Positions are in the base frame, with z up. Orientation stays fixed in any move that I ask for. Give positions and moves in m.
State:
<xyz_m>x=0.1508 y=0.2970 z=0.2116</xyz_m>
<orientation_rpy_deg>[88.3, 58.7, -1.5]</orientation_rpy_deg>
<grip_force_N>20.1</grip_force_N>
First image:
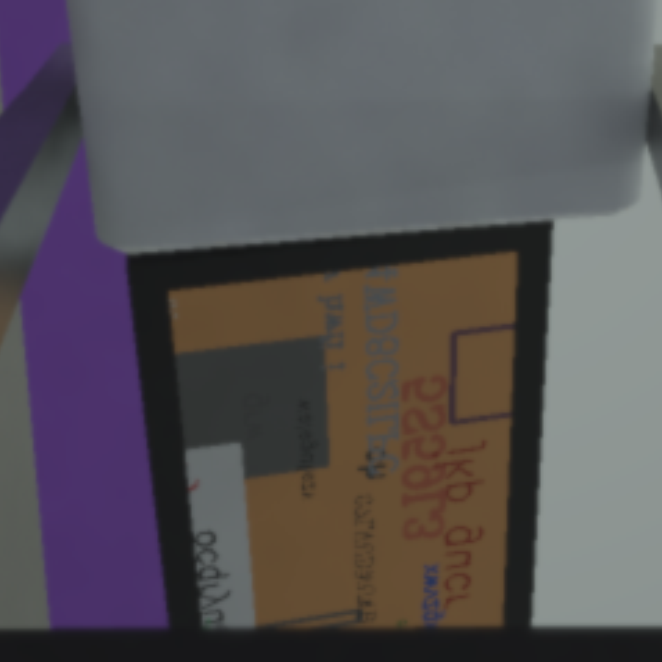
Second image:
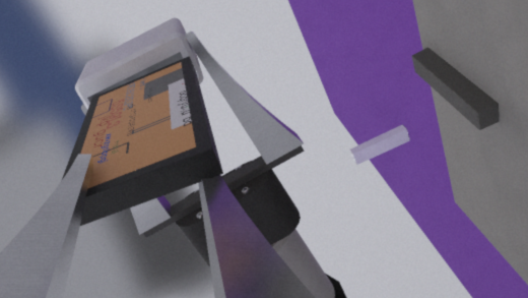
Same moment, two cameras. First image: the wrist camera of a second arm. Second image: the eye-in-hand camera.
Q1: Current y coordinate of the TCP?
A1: 0.2970 m
